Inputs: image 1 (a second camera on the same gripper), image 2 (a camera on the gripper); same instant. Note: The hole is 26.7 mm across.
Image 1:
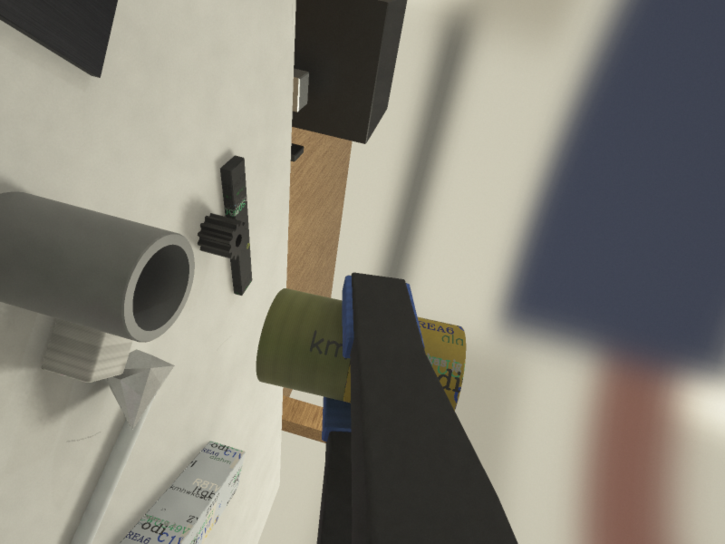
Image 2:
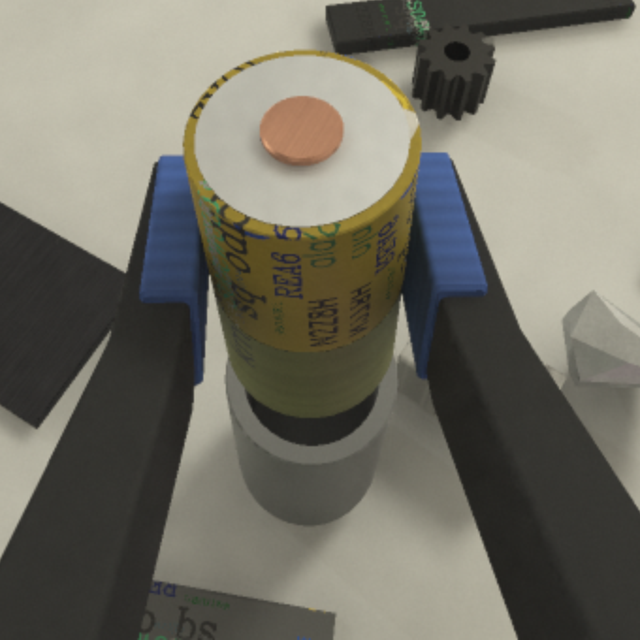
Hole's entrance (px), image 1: (163, 287)
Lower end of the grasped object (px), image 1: (273, 333)
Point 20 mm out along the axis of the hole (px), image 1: (226, 305)
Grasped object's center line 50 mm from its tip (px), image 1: (453, 374)
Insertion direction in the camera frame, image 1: [-0.96, -0.25, 0.08]
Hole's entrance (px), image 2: (311, 373)
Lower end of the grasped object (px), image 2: (310, 332)
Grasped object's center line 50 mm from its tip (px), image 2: (301, 133)
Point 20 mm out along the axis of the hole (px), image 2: (313, 333)
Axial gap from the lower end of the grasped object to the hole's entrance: 37.5 mm
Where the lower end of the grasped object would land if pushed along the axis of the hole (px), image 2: (307, 411)
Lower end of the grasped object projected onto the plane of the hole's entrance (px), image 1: (147, 298)
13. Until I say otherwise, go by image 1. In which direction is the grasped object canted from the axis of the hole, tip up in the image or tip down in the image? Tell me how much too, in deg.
Down, 3°
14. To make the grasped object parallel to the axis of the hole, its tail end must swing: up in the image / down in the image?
Down
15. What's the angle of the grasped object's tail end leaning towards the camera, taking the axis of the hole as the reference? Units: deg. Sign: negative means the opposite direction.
0
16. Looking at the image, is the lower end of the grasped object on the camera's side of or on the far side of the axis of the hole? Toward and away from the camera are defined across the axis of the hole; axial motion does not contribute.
Camera's side
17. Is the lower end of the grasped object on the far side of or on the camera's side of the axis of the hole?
Camera's side
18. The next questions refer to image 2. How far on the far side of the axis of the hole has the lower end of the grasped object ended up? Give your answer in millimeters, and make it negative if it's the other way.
-7.1
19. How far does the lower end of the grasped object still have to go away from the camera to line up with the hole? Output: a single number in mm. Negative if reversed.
7.1
